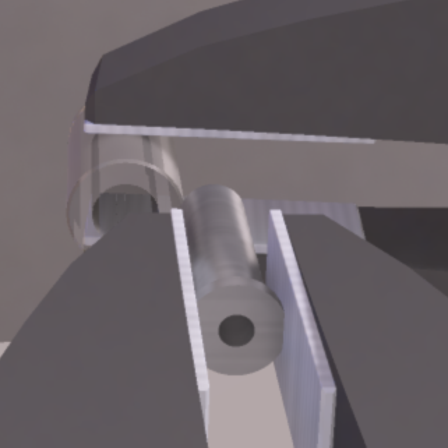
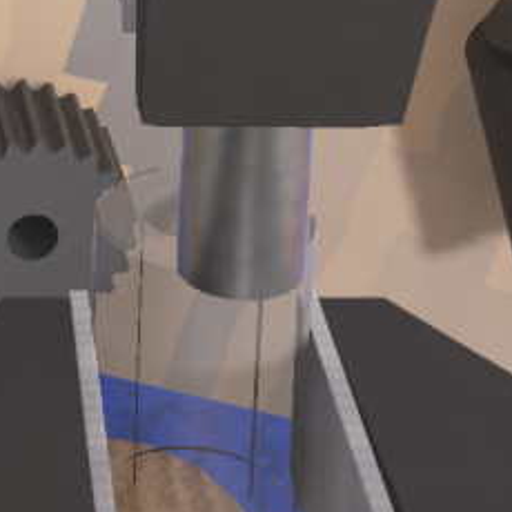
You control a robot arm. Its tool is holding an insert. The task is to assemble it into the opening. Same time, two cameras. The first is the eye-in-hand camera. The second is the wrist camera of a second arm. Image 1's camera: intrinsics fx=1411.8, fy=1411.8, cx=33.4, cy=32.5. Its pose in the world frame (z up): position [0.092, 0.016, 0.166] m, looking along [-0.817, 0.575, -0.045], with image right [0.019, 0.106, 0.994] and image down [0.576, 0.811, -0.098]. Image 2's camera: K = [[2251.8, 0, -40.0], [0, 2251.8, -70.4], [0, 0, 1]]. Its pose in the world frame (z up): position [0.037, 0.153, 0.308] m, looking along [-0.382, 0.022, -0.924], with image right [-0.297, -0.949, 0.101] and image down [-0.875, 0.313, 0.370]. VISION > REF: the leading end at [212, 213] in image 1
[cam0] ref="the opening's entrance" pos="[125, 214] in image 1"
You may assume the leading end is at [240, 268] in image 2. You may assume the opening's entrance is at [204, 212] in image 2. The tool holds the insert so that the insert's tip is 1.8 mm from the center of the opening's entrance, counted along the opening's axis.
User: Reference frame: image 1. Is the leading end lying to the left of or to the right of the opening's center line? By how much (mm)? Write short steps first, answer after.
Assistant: Leading end at [212, 213], opening at [125, 214]
Gap along the axis ≈ 1.8 mm
Pushed straight in, it lands at [211, 207]
Its miss has a component of 86.0 px to the right
Scale that way ≈ 7.49 px/mm
Offset = 86.0 / 7.49 = 11.5 mm
=> Right, 11.5 mm
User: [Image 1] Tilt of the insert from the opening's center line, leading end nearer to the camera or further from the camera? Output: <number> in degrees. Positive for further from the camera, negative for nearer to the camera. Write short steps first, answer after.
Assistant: Leading end at [212, 213]
30 mm back along its center line: [235, 328]
If it were straight, that would be at [235, 328]
The difference has a component of 0.0 px nearer to the camera
At about 7.89 px/mm, that's 0.0 / 7.89 = 0.0 mm
Its rear end leans asin(0.0 / 30) = 0° that way
=> 0
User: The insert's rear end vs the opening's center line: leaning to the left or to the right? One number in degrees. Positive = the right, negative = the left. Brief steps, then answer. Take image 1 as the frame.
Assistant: Leading end at [212, 213]
30 mm back along its center line: [235, 328]
If it were straight, that would be at [235, 328]
The difference has a component of 0.0 px to the right
At about 8.96 px/mm, that's 0.0 / 8.96 = 0.0 mm
Its rear end leans asin(0.0 / 30) = 0° that way
=> 0
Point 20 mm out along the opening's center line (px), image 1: [130, 286]
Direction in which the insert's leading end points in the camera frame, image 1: [0.03, -0.31, 0.95]
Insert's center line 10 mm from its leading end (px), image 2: [246, 133]
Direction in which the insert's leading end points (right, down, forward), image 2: [0.00, 0.94, 0.35]
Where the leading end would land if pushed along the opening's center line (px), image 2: [238, 292]
